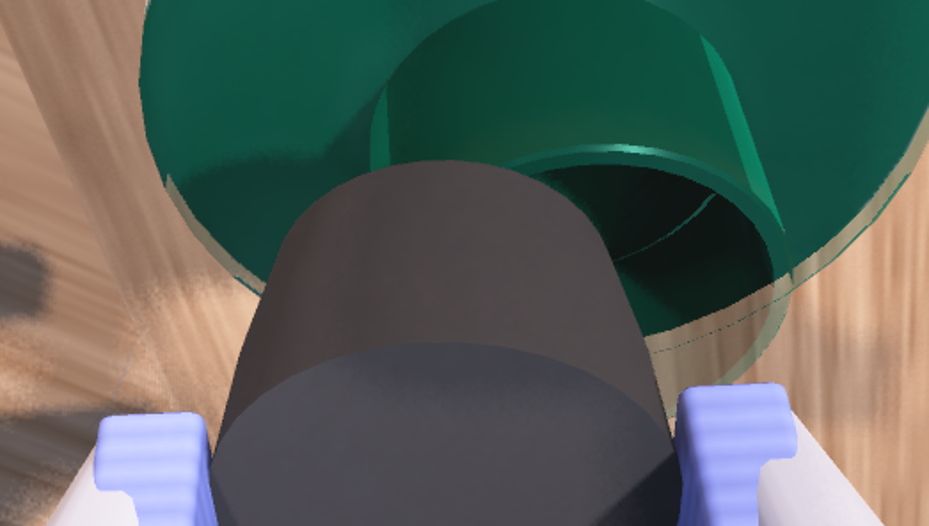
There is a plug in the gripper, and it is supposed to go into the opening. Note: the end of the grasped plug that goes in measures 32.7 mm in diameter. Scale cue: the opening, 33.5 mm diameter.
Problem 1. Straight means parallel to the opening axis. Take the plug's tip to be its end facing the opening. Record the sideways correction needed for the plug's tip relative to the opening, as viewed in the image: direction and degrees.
Left, 3°
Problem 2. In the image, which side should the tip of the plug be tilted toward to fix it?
Left
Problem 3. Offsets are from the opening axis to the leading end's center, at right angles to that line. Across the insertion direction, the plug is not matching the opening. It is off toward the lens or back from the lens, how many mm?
Toward the lens, 7.5 mm.
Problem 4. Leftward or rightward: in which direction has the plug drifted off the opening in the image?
Leftward
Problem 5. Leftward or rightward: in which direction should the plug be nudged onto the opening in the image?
Rightward
